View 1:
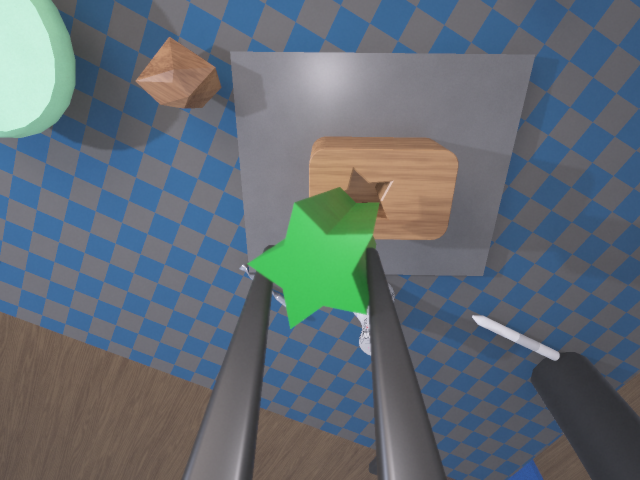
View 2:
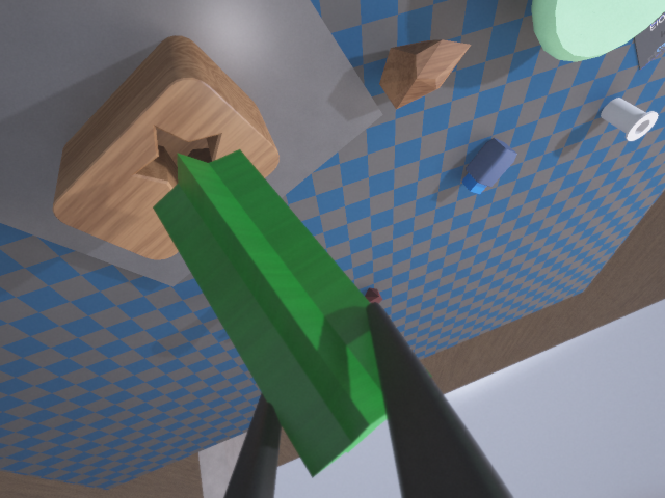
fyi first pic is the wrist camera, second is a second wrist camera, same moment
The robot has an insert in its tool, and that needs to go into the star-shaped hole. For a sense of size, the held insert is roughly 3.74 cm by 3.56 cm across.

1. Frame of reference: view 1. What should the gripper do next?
Swing the insert's rear end 6° right and 16° away from the camera, pivoting on its leading end. Move the insert 1.03 cm right. Then guide it straight in.
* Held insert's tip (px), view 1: [348, 221]
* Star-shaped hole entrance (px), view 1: [362, 200]
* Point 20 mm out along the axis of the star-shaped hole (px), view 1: [365, 212]
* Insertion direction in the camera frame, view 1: [0.01, -0.43, 0.90]
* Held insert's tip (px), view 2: [204, 187]
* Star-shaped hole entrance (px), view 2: [185, 166]
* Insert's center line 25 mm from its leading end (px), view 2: [236, 231]
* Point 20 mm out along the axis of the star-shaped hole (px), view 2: [191, 195]
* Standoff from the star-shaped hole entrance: 2.71 cm
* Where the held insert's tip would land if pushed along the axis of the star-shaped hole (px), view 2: [196, 147]
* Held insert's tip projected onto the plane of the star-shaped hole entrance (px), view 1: [346, 204]
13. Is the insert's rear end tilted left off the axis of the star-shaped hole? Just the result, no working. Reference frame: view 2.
No
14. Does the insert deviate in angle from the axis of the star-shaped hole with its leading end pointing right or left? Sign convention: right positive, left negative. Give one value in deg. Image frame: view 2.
-17
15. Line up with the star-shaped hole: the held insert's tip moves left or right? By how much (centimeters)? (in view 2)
0.56 cm left
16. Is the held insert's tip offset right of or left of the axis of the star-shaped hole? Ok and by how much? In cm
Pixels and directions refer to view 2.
0.56 cm right
